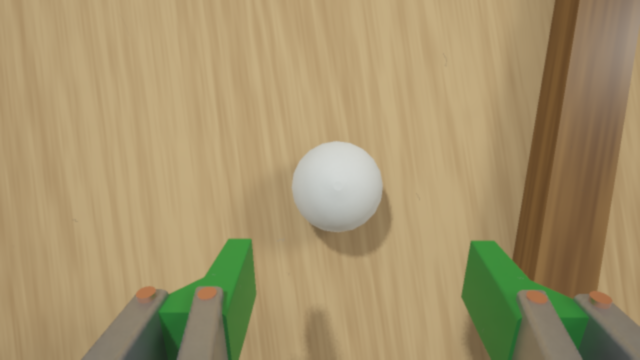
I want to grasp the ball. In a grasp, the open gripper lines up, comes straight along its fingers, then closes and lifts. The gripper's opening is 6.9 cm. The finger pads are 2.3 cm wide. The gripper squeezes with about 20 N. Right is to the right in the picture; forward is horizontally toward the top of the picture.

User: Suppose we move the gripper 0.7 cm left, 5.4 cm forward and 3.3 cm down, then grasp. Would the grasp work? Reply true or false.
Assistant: false

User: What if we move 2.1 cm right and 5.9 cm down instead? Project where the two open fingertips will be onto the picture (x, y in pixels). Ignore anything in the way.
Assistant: (320, 244) and (465, 245)

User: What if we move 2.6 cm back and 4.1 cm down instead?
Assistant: (272, 308) and (432, 310)

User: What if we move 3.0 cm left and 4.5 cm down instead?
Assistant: (205, 248) and (361, 249)

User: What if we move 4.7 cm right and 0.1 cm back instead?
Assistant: (398, 272) and (613, 274)

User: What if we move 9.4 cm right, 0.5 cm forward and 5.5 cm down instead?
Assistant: (477, 235) and (628, 236)

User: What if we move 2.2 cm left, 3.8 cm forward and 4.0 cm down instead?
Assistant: (223, 162) and (381, 163)
